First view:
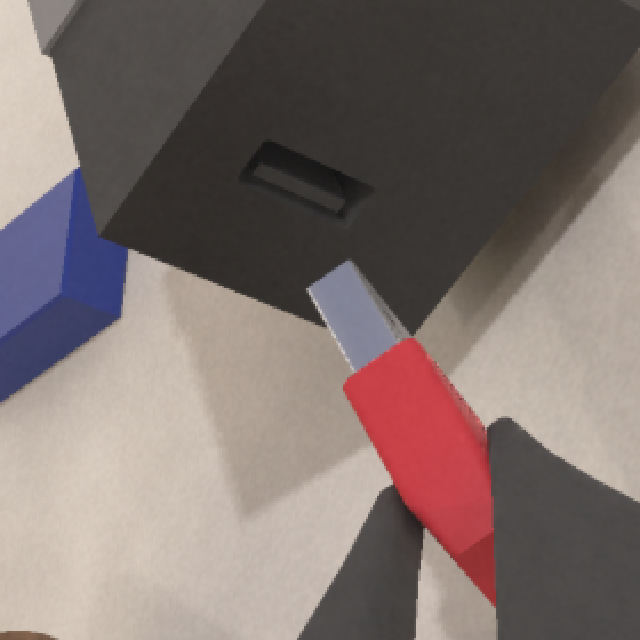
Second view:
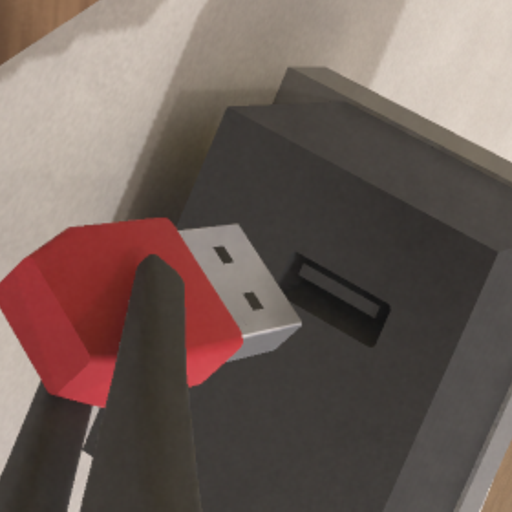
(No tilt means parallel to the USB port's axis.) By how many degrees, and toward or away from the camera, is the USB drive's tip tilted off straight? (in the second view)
6 degrees, toward the camera.
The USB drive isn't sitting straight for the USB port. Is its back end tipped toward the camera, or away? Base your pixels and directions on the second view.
Away
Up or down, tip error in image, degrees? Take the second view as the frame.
Down 3°
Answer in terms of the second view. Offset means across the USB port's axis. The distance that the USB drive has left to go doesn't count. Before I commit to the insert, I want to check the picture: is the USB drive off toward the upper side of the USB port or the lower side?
It's off toward the upper side in the picture.
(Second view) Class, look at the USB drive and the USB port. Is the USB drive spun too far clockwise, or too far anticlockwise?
clockwise
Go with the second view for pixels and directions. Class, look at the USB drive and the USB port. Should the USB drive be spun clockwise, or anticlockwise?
anticlockwise
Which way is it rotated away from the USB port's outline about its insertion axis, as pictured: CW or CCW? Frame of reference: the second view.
CW
